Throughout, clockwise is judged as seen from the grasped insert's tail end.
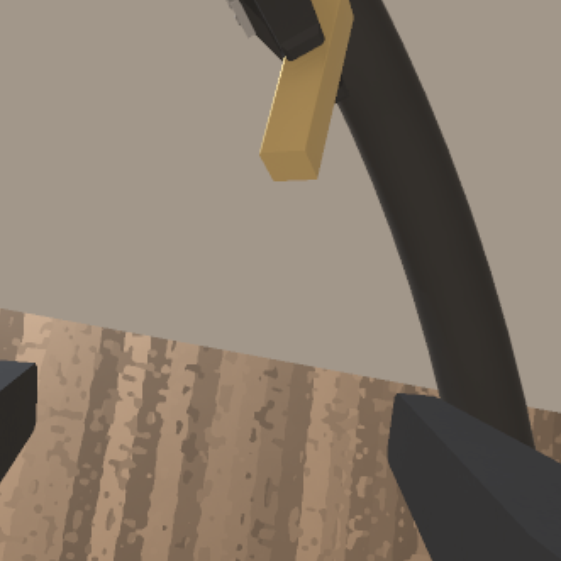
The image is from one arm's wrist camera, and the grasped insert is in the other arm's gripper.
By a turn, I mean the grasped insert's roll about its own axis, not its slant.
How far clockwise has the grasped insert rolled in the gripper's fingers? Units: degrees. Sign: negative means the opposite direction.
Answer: -6
